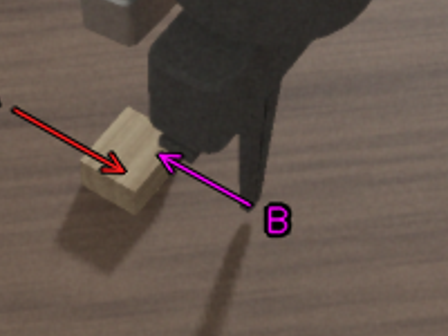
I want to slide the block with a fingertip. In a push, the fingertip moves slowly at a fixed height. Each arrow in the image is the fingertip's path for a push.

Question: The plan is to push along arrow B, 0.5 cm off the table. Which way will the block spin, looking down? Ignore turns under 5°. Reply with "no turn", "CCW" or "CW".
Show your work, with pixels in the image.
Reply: The push goes from (249, 205) to (160, 155).
In the image, it goes mostly left.
The center of mass is at (131, 160). Projected to the push's height, it's at (131, 165).
The push's line passes above the center of mass.
Pushing left, above the center of mass, turns it counterclockwise.
Answer: CCW
